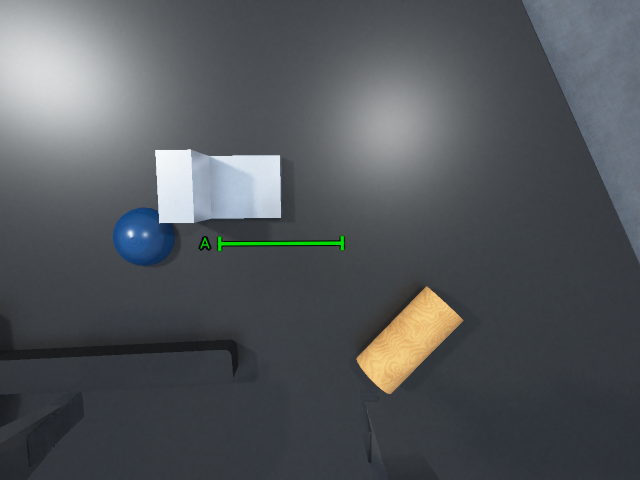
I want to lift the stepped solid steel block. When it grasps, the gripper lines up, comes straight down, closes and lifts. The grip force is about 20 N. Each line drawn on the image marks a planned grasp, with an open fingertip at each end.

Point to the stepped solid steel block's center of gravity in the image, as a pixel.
(209, 187)

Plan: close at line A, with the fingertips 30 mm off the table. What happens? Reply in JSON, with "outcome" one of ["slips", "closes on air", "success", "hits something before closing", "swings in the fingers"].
{"outcome": "closes on air"}
